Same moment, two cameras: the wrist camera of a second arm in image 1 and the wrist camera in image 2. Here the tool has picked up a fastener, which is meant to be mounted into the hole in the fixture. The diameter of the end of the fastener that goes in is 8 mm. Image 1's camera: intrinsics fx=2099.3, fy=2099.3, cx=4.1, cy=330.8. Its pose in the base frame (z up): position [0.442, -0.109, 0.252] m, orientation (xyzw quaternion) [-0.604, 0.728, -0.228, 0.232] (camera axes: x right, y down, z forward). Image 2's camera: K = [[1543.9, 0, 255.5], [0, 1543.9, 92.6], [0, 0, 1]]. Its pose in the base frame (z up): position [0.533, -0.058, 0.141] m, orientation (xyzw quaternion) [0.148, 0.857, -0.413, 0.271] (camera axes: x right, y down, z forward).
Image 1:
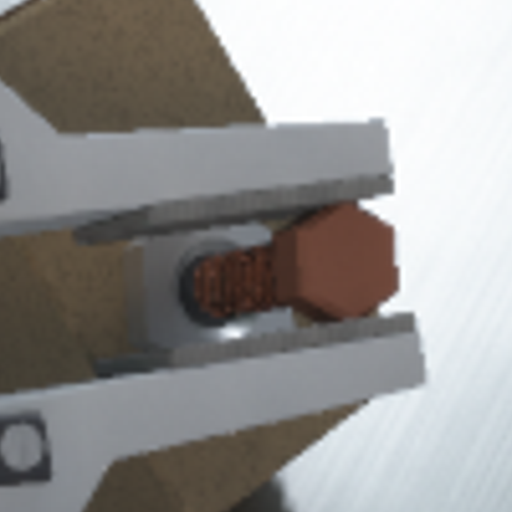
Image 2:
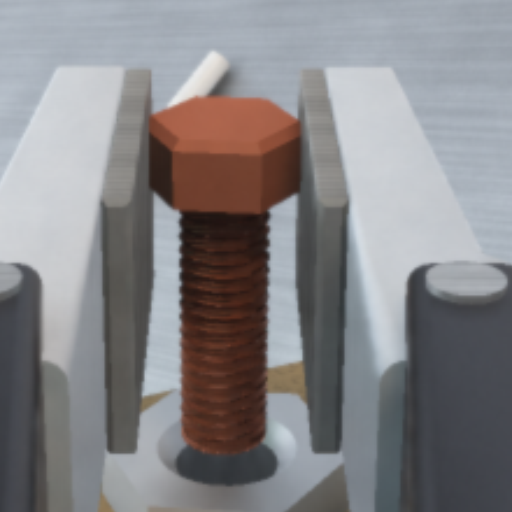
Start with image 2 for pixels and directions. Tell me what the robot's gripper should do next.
It's lined up and straight, so slide it straight in.
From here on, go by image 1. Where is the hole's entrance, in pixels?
x=218, y=289
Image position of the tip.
x=221, y=286
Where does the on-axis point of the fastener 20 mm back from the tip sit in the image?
x=304, y=269
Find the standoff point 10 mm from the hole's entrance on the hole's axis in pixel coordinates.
x=258, y=281
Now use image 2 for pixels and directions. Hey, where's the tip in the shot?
x=223, y=433
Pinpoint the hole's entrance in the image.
x=226, y=446
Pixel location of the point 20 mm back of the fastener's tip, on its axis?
x=224, y=229
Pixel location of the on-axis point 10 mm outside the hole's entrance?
x=227, y=348
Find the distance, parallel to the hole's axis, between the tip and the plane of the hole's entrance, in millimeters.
2 mm
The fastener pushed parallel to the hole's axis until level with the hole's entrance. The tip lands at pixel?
x=223, y=449
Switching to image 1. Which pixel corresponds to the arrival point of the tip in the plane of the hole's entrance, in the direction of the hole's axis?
x=215, y=287
